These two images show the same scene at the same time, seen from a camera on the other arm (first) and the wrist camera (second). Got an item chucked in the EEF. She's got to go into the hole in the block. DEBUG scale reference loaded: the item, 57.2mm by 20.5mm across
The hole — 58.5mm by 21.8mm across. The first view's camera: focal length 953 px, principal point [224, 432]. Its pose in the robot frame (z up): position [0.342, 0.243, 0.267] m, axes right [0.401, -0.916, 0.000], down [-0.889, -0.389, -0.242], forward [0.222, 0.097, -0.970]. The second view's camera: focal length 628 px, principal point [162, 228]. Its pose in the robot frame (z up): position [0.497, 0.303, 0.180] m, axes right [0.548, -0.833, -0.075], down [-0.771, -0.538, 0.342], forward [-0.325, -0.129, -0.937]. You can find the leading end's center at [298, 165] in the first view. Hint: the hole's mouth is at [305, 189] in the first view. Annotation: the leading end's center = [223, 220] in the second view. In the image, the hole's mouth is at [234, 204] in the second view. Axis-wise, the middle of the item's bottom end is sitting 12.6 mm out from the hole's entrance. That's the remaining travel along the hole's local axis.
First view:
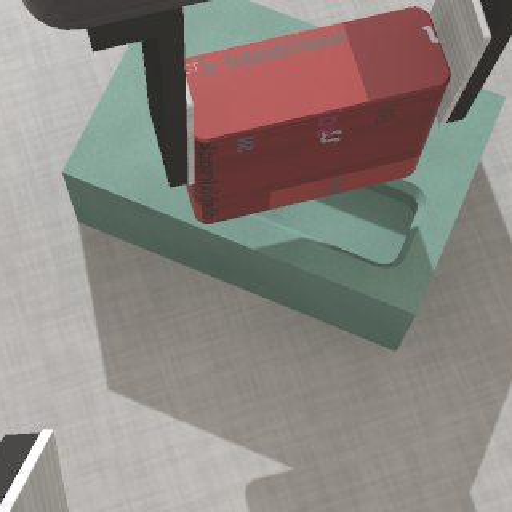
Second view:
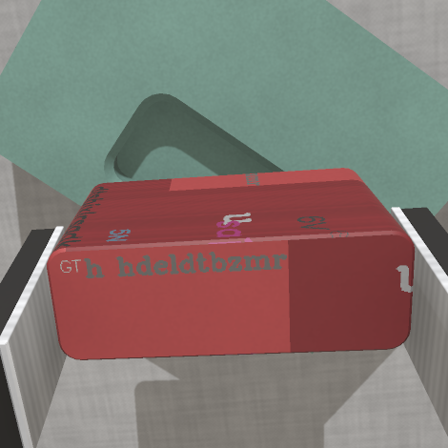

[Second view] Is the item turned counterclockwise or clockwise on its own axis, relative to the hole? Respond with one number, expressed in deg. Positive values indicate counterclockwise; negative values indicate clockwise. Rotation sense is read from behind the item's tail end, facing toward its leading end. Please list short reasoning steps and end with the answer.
Across its leading end, its midline runs from [95, 227] to [356, 213]
Matched to the hole, that would run from [114, 148] to [327, 289]
So it's rolled about 38° counterclockwise
Answer: 38

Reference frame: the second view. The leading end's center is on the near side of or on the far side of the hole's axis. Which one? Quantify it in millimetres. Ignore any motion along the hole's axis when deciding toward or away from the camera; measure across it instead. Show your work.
The second view: leading end at [223, 220], hole at [234, 204]
The first view: leading end at [298, 165], hole at [305, 189]
Let g be the gap along the axis, d the offset away from the second view's camera, and s the offset to the right in the second view
s ≈ -2.8 mm
In the second view it looks 3.2 mm out along the axis: 0.31 g + 0.95 d + 0.03 s = 3.2
In the first view it looks 5.4 mm out along the axis: 0.48 g - 0.79 d + 0.39 s = 5.4
Solving: g = 12.5 mm, d = -0.6 mm
Answer: near side, 0.6 mm

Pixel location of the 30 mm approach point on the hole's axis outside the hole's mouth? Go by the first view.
[315, 126]

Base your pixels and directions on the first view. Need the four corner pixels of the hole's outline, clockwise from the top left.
[220, 115], [423, 195], [393, 265], [186, 183]

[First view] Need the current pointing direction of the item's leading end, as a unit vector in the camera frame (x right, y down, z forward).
[0.00, 0.24, 0.97]

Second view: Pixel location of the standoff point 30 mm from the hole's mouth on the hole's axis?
[240, 252]

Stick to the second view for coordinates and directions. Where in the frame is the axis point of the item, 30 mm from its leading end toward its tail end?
[226, 278]

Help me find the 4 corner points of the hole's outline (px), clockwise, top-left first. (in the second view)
[156, 95], [363, 235], [306, 303], [105, 173]

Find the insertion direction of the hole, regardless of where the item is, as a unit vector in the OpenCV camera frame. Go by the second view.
[0.08, -0.34, 0.94]

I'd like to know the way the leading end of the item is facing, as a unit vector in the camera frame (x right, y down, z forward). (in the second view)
[0.08, -0.34, 0.94]

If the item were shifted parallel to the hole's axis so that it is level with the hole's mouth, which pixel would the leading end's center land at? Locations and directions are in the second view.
[222, 203]

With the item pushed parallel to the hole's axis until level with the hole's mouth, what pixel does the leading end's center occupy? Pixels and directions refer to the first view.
[294, 189]

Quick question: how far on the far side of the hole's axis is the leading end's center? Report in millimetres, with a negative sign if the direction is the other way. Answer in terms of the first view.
-0.7

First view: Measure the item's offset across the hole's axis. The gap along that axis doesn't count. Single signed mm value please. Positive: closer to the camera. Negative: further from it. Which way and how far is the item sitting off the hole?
0.7
